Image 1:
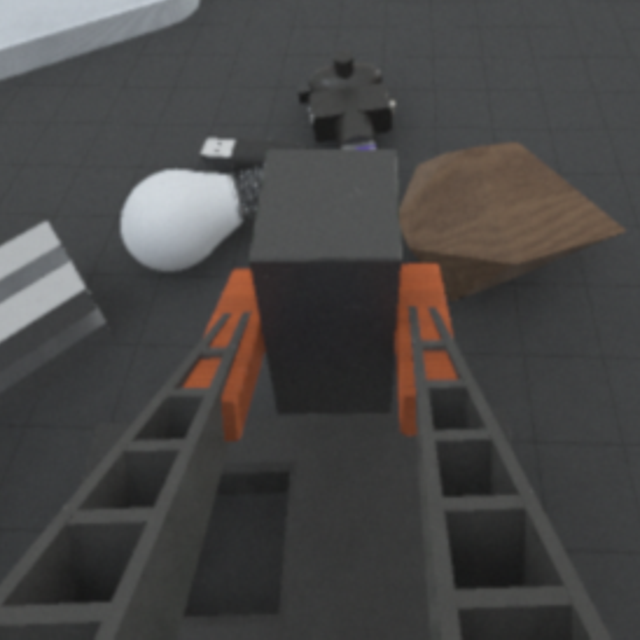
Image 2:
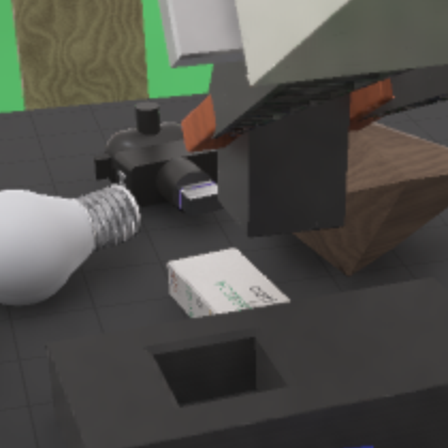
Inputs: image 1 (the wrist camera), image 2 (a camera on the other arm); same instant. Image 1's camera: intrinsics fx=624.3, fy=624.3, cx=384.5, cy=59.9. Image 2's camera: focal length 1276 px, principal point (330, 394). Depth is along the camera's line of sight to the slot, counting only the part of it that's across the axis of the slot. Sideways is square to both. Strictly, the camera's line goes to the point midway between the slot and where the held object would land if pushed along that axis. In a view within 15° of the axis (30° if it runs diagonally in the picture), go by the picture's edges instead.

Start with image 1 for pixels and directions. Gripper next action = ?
Swing the grasped block's tail end 3 degrees to the left, pivoting on its tip. Move the grasped block 3.40 cm to the left and 1.51 cm toward the viewer. Then slide it straight in.

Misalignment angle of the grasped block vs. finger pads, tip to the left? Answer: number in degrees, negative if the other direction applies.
2

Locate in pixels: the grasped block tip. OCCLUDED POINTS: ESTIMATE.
(336, 358)

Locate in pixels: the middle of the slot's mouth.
(225, 537)

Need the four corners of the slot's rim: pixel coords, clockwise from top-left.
(180, 472), (289, 468), (277, 612), (151, 616)

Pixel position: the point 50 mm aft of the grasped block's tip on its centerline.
(330, 222)

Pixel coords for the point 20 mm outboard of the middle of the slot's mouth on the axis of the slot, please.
(207, 508)

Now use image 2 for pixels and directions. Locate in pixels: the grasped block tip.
(280, 214)

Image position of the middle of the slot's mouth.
(219, 365)

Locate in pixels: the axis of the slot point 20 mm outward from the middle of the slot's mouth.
(215, 288)

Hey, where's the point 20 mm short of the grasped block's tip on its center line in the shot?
(281, 135)

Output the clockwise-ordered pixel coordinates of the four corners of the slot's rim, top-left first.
(152, 348), (254, 330), (289, 382), (180, 403)

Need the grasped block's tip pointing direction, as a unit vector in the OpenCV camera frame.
[-0.04, 0.87, 0.50]

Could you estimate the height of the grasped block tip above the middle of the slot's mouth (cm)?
2.24 cm

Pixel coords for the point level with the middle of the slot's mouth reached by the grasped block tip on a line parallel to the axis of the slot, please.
(281, 295)

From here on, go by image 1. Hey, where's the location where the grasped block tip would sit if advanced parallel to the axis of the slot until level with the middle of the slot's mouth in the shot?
(342, 399)
